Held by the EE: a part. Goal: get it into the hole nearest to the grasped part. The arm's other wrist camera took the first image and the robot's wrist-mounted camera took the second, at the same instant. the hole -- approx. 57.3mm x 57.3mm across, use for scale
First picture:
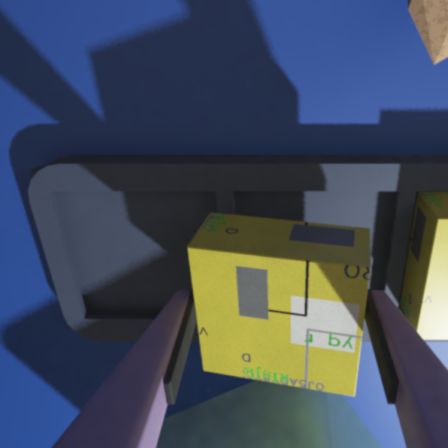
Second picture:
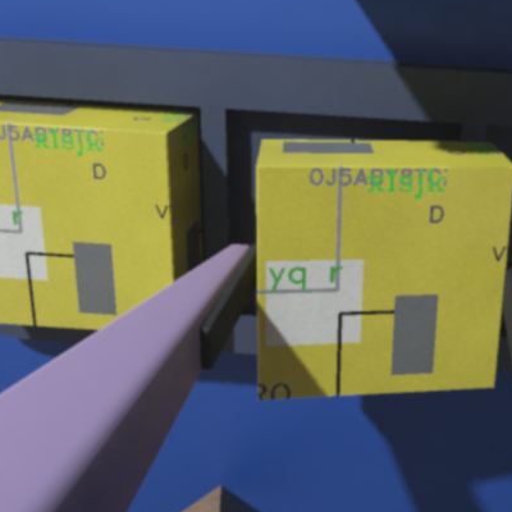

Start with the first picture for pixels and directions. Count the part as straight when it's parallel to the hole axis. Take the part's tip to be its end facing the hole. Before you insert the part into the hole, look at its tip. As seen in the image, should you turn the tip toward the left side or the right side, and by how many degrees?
The left side, 11.2 degrees

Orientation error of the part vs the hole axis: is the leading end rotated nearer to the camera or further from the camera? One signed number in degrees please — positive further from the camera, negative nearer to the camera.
-0.7

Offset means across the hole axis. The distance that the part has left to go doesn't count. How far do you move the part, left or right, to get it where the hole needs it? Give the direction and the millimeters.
9.9 mm right

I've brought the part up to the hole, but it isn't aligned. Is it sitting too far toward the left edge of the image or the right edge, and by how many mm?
The left edge, 9.9 mm

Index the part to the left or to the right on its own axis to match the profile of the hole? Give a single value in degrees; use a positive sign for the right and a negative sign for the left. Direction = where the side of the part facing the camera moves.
0.0

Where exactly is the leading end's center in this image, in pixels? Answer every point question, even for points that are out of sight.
[287, 283]

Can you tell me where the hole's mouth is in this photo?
[313, 260]

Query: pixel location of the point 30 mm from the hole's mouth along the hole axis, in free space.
[320, 317]

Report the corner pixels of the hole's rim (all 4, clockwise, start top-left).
[233, 191], [399, 191], [381, 318], [240, 318]

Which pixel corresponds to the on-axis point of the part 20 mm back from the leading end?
[275, 325]

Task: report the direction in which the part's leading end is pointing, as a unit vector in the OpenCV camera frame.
[0.19, -0.44, 0.88]

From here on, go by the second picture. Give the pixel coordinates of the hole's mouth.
[340, 226]

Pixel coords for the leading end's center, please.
[374, 246]

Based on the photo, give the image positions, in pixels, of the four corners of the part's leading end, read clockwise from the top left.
[262, 138], [489, 141], [472, 340], [262, 348]

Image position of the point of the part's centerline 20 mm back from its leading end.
[385, 285]

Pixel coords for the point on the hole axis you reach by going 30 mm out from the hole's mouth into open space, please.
[320, 281]

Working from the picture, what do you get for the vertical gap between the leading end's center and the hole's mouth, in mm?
12.5 mm

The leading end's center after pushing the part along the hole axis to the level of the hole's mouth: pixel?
[379, 225]

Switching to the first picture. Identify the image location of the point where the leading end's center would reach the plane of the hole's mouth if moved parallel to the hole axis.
[286, 262]

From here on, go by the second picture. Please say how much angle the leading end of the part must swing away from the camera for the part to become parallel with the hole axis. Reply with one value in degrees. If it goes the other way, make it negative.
-4.1

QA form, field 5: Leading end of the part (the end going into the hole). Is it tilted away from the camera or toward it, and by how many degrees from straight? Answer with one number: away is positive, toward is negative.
4.1°
